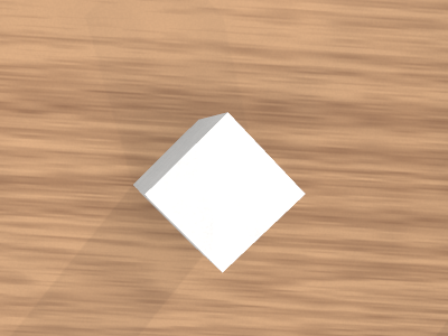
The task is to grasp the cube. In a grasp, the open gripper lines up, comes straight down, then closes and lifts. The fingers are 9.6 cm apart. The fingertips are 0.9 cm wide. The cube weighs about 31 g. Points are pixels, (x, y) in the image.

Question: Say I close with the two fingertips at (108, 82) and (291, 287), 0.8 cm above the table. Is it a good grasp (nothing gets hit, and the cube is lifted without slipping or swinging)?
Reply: Yes.
